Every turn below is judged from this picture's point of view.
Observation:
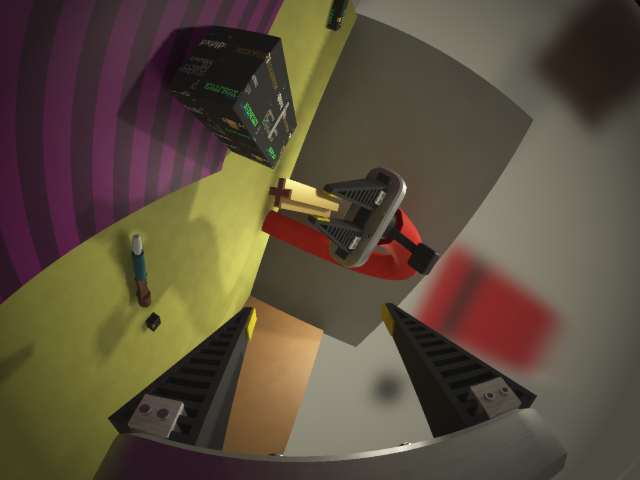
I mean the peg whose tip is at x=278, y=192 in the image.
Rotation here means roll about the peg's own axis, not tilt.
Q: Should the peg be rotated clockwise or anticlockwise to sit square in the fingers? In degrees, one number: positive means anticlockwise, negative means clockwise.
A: -19
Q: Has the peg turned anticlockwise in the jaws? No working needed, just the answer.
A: yes
